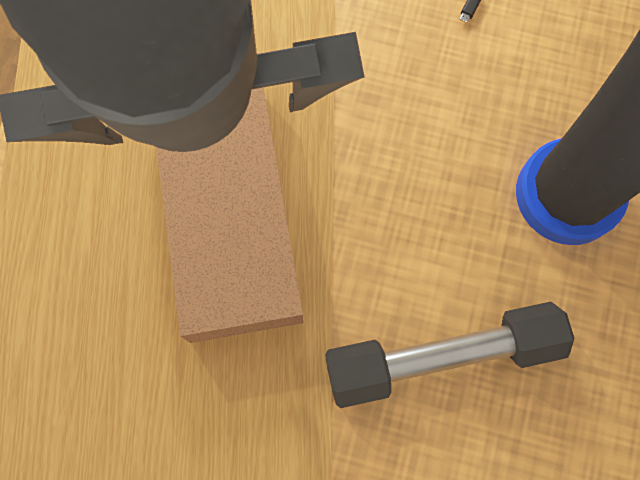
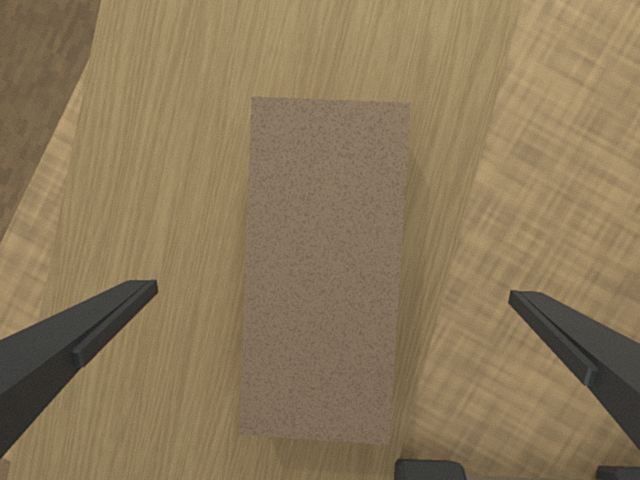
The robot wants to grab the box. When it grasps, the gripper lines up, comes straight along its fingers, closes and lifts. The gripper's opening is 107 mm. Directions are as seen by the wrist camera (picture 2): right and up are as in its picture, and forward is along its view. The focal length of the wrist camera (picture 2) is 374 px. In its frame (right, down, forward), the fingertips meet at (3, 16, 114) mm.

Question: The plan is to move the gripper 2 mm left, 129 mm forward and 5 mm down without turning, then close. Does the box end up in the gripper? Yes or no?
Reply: Yes
